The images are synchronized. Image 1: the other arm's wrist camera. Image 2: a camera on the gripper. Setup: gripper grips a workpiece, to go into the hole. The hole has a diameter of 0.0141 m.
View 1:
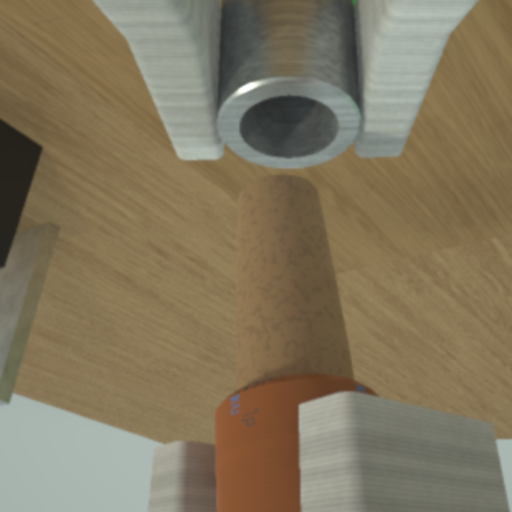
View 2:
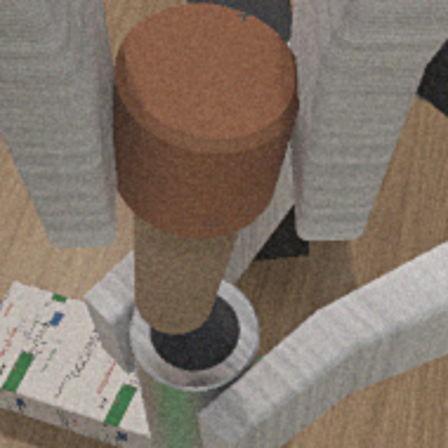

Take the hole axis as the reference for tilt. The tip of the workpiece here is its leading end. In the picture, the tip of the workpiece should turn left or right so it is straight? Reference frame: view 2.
right
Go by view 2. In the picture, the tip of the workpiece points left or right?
left
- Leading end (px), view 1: (278, 201)
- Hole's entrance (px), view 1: (289, 128)
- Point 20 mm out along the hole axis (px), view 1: (290, 255)
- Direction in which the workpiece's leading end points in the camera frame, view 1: [-0.08, -0.87, 0.49]
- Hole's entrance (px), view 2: (194, 329)
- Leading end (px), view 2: (173, 299)
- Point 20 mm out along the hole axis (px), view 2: (190, 263)
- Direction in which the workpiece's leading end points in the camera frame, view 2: [-0.13, 0.38, 0.92]
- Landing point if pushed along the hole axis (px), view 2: (177, 331)
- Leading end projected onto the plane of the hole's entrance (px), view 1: (278, 138)
